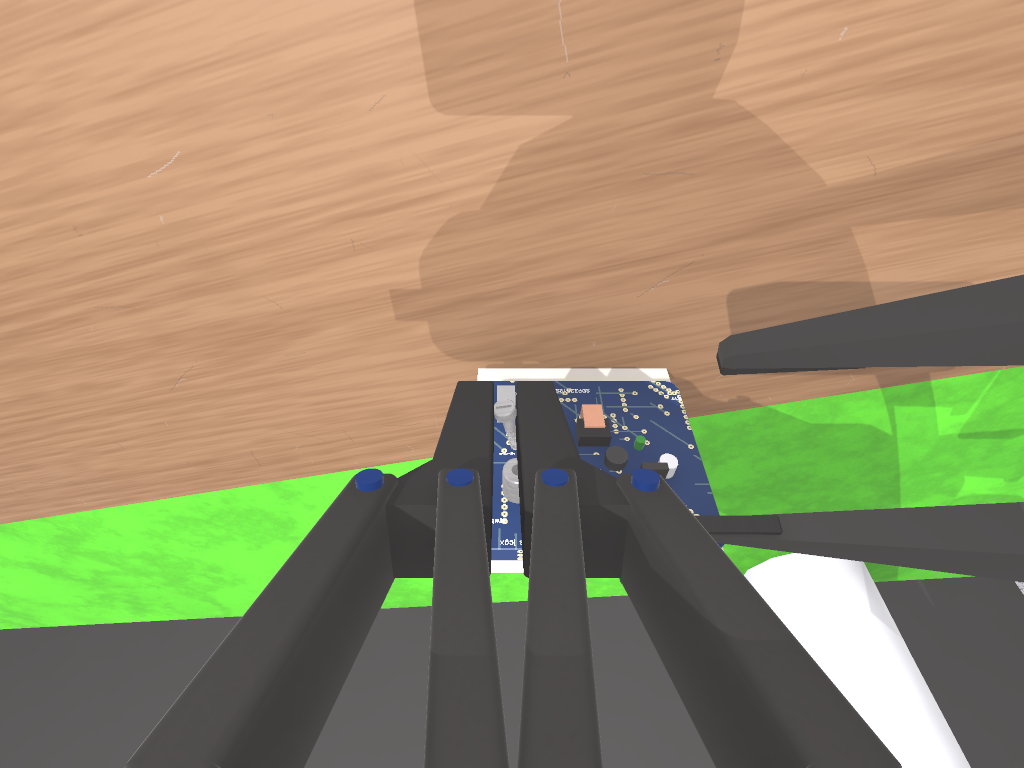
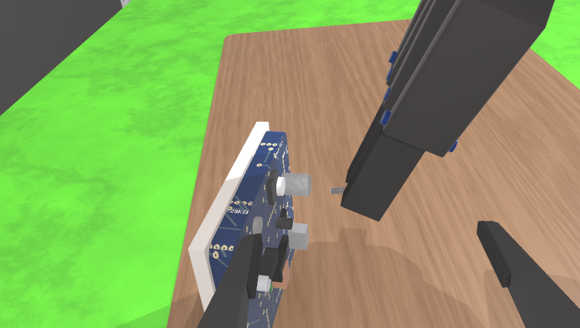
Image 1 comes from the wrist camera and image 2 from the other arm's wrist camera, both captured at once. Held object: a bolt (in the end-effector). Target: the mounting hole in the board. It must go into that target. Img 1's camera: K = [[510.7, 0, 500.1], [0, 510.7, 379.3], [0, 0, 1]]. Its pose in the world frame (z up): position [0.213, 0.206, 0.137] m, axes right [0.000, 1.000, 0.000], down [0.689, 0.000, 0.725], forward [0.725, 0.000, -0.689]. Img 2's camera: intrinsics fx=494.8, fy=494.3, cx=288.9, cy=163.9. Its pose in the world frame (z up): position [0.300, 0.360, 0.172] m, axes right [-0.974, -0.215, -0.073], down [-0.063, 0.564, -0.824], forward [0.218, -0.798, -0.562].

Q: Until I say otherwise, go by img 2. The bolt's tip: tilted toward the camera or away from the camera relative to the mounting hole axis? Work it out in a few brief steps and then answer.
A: If it were straight, the bolt would be seen about 82° from end-on
It's seen about 91° from end-on
Its back end leans 91 - 82 = 9° away from the camera, so its tip points toward the camera
=> Toward

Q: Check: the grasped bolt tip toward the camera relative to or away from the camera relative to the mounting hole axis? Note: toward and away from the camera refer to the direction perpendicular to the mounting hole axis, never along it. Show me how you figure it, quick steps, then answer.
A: Img 2: tip at [330, 191], mounting hole at [309, 185]
Img 1: tip at [516, 445], mounting hole at [518, 469]
Let g be the gap along the axis, d the offset away from img 2's camera, and s the offset downward in img 2
s ≈ 1.6 mm
In img 2 it looks 8.1 mm out along the axis: 0.98 g + 0.17 d = 8.1
In img 1 it looks -0.9 mm across the axis (right is positive): -0.83 d + 0.56 s = -0.9
Solving: g = 7.9 mm, d = 2.2 mm
=> Away
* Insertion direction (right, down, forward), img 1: [0.00, 0.69, 0.73]
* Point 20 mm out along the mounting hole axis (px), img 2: [361, 189]
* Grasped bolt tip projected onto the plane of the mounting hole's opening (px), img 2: [310, 189]
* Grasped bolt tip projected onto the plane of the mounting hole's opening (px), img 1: [515, 462]
